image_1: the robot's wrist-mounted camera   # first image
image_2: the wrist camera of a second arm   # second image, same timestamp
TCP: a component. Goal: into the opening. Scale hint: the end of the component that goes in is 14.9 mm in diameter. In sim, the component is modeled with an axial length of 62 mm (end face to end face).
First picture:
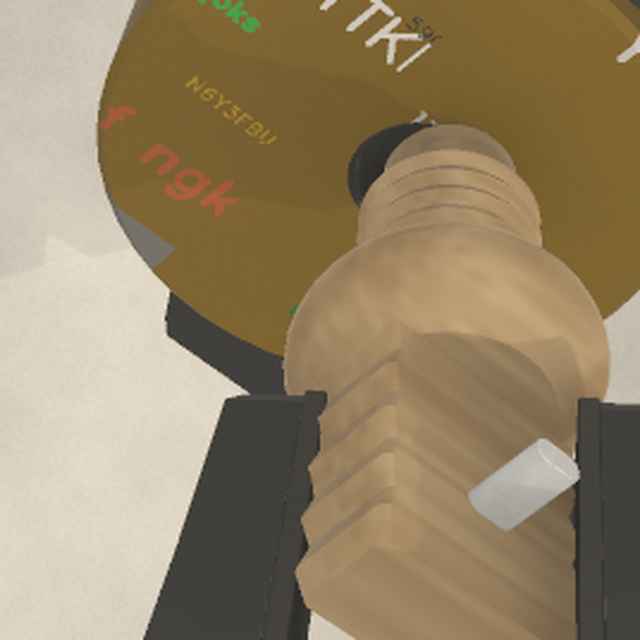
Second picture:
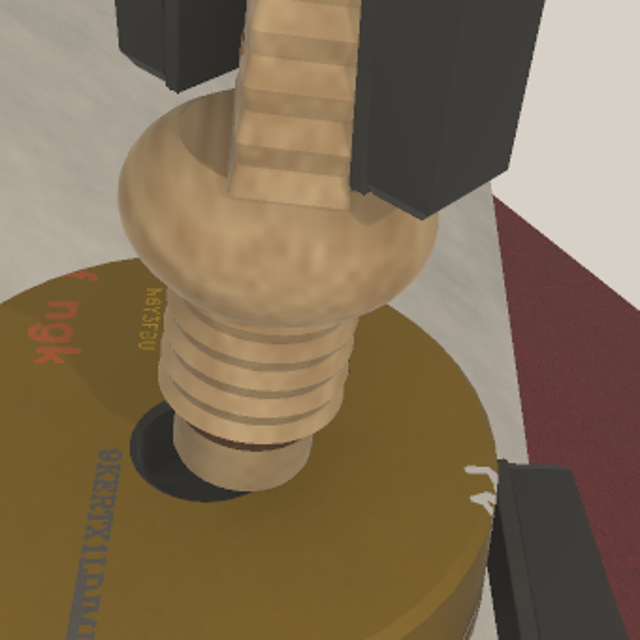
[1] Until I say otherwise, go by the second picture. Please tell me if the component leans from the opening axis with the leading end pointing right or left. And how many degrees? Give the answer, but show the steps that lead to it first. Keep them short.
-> Leading end at (241, 443)
50 mm back along its center line: (306, 20)
If it were straight, that would be at (251, 21)
The difference has a component of 56.1 px right
At about 11.1 px/mm, that's 56.1 / 11.1 = 5.1 mm
Its rear end leans asin(5.1 / 50) = 6° that way, so its leading end points left
Final answer: 6° left

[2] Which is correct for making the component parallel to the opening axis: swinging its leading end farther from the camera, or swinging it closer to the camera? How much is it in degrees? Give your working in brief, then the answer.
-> If it were straight, the component would be seen about 47° from end-on
It's seen about 48° from end-on
Its rear end leans 48 - 47 = 1° farther from the camera, so its leading end points closer to the camera
Final answer: 1° farther

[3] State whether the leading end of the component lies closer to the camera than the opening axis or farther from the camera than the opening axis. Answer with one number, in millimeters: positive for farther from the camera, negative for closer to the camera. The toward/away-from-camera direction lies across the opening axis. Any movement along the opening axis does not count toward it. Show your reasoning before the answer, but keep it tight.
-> The second picture: leading end at (241, 443), opening at (207, 443)
The first picture: leading end at (450, 177), opening at (421, 181)
Let g be the gap along the axis, d the offset away from the second picture's camera, and s the offset to the right in the second picture
s ≈ 3.6 mm
In the second picture it looks 0.0 mm out along the axis: 0.73 g + 0.69 d - 0.01 s = 0.0
In the first picture it looks -0.8 mm out along the axis: 0.66 g - 0.46 d - 0.6 s = -0.8
Solving: g = 1.2 mm, d = -1.2 mm
Final answer: -1.2

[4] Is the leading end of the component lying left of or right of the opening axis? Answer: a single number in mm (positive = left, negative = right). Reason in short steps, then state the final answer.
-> Leading end at (241, 443), opening at (207, 443)
Gap along the axis ≈ 1.2 mm
Pushed straight in, it lands at (240, 451)
Its miss has a component of 33.3 px right
Scale that way ≈ 9.26 px/mm
Offset = 33.3 / 9.26 = 3.6 mm
Final answer: -3.6
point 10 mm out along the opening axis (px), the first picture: (414, 242)
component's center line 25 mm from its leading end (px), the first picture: (448, 326)
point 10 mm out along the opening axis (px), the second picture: (208, 371)
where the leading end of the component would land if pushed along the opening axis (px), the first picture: (450, 169)

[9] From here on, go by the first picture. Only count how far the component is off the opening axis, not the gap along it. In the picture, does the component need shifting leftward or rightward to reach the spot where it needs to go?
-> It needs shifting leftward.

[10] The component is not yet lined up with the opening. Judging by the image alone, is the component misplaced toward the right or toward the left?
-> Toward the right

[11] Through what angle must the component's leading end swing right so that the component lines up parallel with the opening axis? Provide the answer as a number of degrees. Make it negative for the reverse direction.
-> 3

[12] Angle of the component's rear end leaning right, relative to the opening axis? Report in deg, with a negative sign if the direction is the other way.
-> 3

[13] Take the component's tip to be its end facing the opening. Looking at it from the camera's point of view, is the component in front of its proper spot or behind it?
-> front
